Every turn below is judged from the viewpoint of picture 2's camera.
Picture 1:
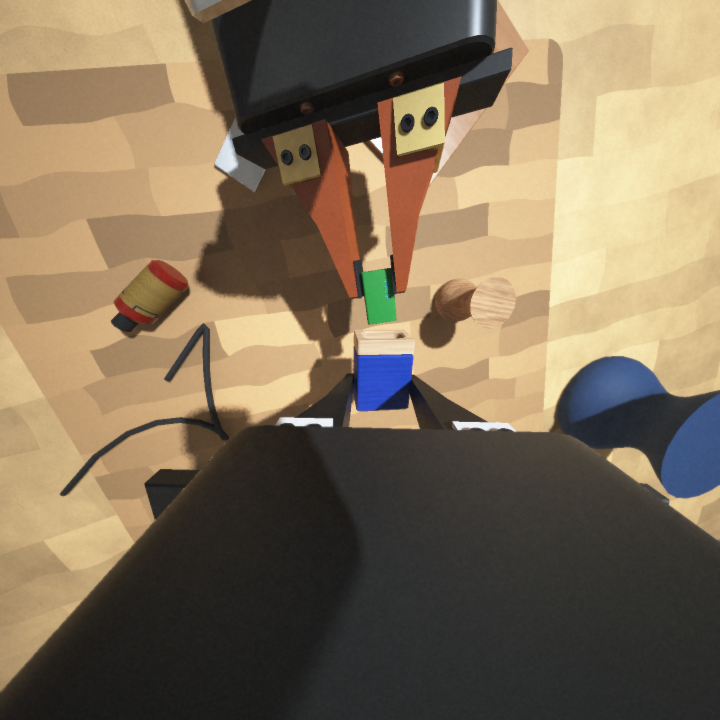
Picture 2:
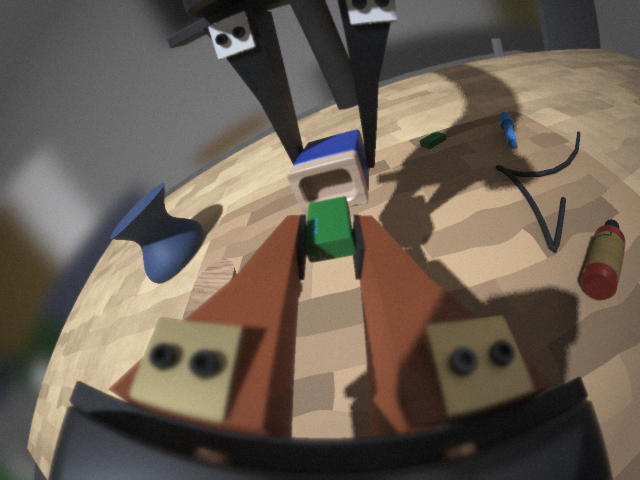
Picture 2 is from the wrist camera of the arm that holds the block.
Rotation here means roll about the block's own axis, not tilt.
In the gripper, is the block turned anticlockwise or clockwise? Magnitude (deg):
anticlockwise, 14 degrees
